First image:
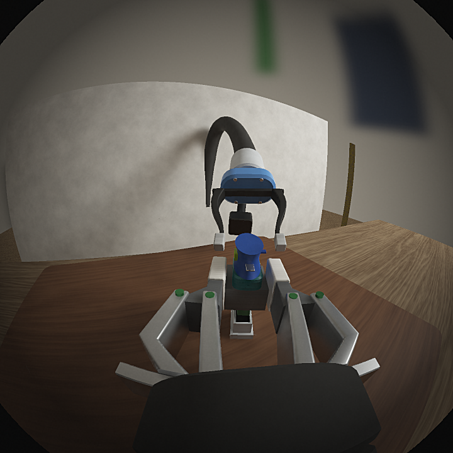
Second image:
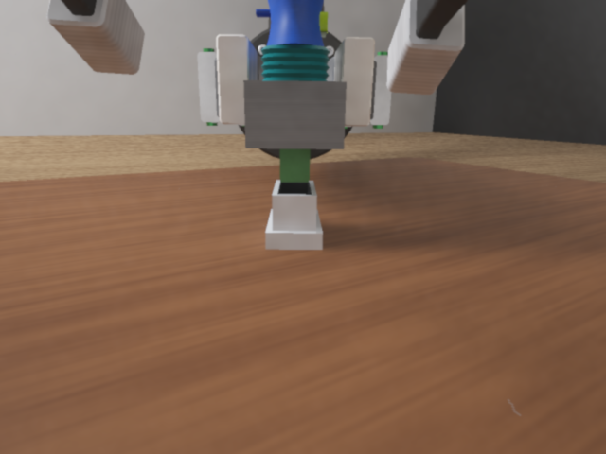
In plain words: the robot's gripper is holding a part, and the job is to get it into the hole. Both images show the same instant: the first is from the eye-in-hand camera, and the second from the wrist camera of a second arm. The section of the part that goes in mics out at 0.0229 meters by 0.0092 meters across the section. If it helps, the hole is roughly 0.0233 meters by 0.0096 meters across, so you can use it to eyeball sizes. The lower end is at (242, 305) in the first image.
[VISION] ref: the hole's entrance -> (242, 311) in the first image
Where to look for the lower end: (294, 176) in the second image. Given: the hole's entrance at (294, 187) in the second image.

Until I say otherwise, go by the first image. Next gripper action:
Move the part 2.1 mm to the near side. Then slide it straight in.

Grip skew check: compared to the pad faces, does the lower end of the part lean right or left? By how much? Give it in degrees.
0°

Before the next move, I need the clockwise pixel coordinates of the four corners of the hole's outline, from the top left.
(236, 301), (247, 302), (249, 321), (236, 321)

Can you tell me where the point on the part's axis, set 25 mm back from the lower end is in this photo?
(245, 280)

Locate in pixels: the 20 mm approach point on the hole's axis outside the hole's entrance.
(244, 292)

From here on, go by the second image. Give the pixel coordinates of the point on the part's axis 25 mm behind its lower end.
(295, 98)

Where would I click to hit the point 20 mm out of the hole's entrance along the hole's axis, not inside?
(295, 127)

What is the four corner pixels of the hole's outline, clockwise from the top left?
(282, 181), (307, 181), (309, 194), (279, 193)

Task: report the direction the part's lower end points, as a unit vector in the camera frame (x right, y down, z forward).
[-0.01, 0.96, 0.28]

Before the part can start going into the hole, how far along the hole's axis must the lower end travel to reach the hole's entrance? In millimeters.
4.1 mm

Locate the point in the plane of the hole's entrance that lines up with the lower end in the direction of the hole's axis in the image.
(294, 188)

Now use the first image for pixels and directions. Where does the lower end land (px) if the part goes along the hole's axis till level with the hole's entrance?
(242, 309)
